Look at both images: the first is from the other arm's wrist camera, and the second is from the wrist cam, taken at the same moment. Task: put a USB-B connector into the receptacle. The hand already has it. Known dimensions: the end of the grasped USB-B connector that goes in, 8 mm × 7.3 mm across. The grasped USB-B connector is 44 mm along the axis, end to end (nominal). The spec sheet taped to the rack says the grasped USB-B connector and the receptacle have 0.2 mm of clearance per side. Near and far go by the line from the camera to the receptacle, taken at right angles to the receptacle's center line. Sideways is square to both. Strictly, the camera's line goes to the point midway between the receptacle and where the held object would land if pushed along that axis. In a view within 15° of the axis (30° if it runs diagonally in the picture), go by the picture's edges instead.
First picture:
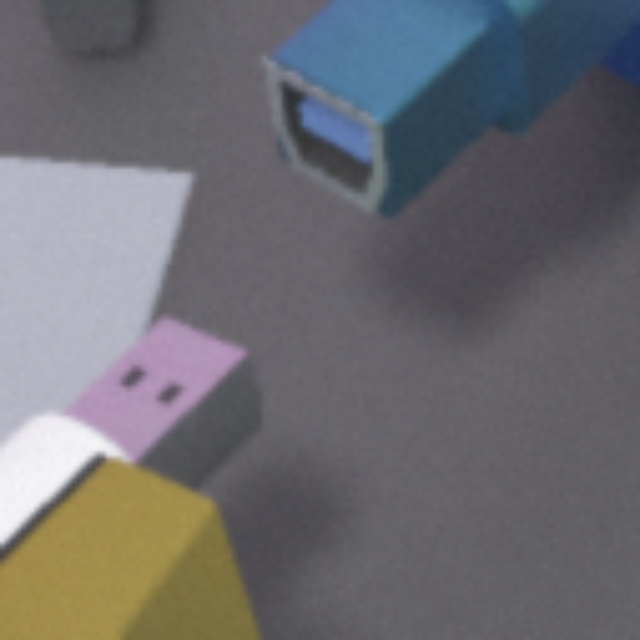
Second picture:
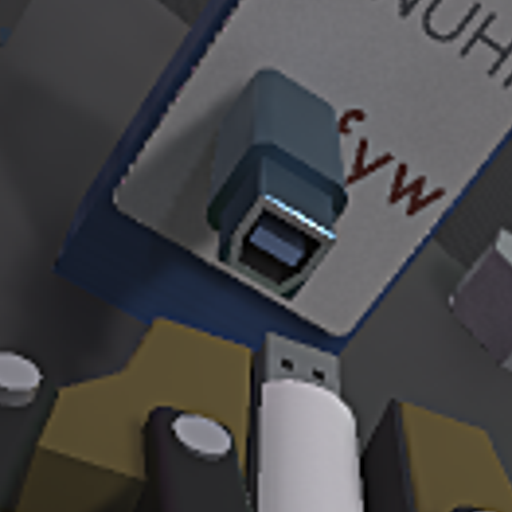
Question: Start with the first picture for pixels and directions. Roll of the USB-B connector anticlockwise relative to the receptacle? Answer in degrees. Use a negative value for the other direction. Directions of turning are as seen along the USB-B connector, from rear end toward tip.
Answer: 11.7
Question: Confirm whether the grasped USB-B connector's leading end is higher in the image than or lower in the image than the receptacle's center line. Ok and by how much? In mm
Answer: lower, 6.5 mm
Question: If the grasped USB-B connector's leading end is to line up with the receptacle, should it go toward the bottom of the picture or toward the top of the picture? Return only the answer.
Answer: up
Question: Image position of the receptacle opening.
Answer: (328, 141)
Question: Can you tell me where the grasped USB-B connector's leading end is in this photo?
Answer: (220, 372)
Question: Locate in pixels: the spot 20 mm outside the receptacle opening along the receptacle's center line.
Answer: (137, 318)
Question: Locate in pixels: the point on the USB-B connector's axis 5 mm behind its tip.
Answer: (172, 419)
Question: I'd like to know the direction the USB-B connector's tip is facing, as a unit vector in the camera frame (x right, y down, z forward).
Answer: [0.61, -0.48, 0.63]
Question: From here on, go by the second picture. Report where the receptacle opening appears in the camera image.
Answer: (276, 249)
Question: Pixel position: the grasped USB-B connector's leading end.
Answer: (290, 370)
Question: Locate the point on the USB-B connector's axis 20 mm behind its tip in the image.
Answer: (291, 477)
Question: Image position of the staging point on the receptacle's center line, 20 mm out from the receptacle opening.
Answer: (275, 329)
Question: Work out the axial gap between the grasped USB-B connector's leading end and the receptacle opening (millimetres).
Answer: 17.6 mm
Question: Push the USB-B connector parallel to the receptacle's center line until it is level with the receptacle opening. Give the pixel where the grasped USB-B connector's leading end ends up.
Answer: (289, 297)
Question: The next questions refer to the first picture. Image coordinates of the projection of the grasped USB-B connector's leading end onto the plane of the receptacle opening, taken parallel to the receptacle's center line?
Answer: (385, 214)
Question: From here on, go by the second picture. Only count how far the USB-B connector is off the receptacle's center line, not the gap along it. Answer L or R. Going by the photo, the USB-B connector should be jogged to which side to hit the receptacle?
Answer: L
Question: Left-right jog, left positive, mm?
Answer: 1.6 mm
